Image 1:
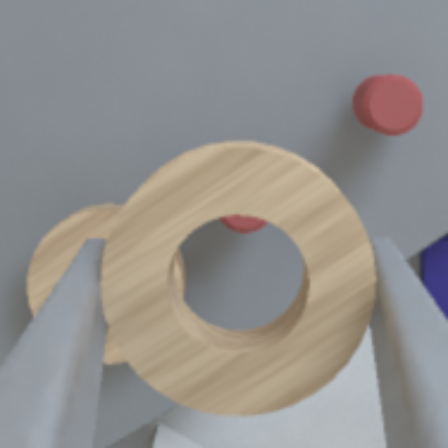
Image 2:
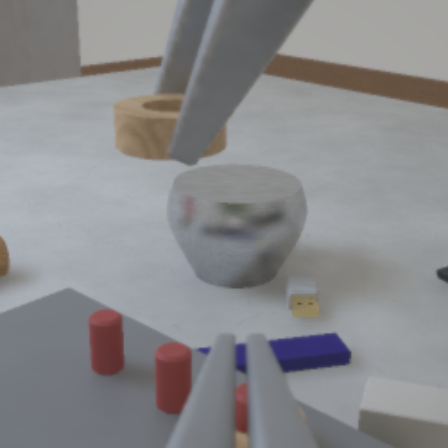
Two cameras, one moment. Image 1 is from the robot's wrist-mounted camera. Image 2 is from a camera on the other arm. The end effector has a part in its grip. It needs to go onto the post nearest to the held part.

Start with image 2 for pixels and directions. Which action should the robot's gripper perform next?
It's lined up and straight, so push it straight on.

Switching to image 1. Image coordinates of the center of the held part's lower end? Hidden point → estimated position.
(238, 267)

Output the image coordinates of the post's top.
(244, 203)

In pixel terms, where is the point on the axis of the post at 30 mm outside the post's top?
(246, 225)

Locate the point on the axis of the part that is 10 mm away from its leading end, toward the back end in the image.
(238, 282)

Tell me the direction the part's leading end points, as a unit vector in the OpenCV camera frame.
[0.01, -0.03, 1.00]

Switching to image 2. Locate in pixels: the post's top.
(173, 349)

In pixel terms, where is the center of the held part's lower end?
(171, 145)

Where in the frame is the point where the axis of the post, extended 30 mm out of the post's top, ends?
(172, 266)

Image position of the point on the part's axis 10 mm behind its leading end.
(170, 112)

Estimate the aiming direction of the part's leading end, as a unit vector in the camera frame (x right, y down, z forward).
[-0.02, 0.93, 0.37]

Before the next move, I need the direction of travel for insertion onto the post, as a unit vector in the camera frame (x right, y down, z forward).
[-0.02, 0.93, 0.37]

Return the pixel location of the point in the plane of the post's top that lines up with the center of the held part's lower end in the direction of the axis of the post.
(173, 351)

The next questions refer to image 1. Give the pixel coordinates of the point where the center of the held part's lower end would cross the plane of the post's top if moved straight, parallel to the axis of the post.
(238, 202)
